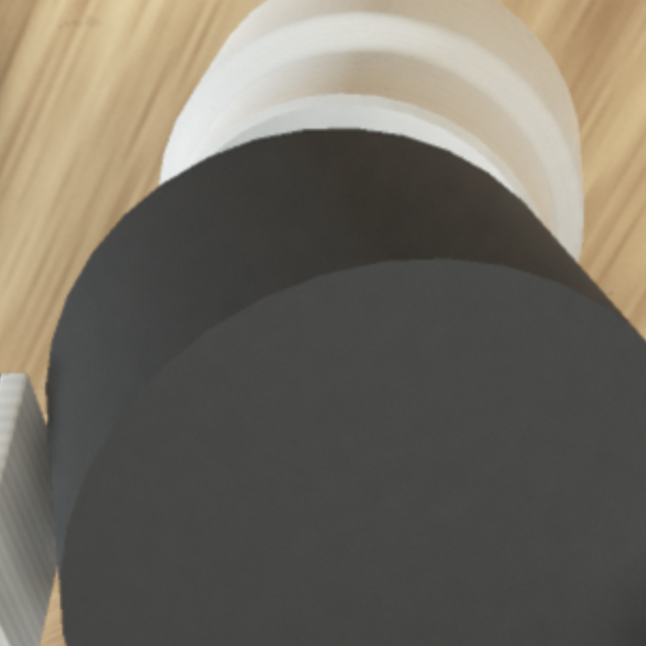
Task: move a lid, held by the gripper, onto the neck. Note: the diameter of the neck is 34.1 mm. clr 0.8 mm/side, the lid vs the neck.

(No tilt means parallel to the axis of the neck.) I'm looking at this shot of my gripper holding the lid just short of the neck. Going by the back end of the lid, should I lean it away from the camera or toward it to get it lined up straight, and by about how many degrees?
Away from the camera, 6°
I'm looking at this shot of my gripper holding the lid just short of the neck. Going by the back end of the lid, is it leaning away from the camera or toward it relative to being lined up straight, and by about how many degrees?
Toward the camera, 6°
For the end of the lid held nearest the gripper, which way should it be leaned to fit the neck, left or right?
left
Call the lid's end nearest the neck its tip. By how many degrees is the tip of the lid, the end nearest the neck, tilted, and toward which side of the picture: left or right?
16° to the left
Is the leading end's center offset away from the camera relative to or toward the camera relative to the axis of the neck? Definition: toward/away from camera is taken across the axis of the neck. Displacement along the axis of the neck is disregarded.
toward
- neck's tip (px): (354, 289)
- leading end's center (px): (328, 387)
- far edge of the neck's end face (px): (312, 451)
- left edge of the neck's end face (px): (163, 240)
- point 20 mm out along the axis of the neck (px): (326, 397)
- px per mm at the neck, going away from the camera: 10.7
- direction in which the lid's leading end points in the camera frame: [-0.31, -0.38, 0.87]
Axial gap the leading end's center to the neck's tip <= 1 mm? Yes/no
no
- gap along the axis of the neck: 0.0217 m
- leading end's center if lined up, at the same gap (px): (324, 407)
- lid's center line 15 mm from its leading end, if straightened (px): (301, 492)
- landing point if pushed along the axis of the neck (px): (358, 271)
